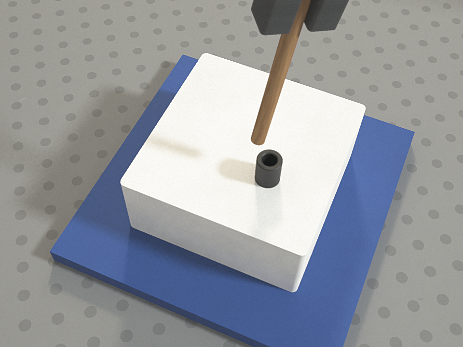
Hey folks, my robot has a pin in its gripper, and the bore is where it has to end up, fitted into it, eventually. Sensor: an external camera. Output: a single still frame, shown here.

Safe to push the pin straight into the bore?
Not yet. Tilt the pin's top 7.8 deg left and 3.9 deg toward the camera, pivoting on its bottom. Move the pin 6 mm right and 4 mm toward the camera. Then push it straight in.

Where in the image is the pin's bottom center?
(257, 139)

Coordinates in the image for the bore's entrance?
(269, 159)

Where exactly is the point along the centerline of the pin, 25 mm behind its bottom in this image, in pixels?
(270, 97)

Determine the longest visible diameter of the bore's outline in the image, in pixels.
15

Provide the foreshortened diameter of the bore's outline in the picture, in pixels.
12

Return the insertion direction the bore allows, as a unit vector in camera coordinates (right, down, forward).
[-0.02, 0.56, 0.83]

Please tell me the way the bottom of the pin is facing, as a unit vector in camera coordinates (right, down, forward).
[-0.16, 0.59, 0.79]

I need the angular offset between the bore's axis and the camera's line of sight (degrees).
35.5

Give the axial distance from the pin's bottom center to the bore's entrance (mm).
7

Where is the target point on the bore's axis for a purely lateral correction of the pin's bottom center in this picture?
(270, 149)

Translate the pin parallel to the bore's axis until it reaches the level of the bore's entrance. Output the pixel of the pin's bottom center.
(256, 150)
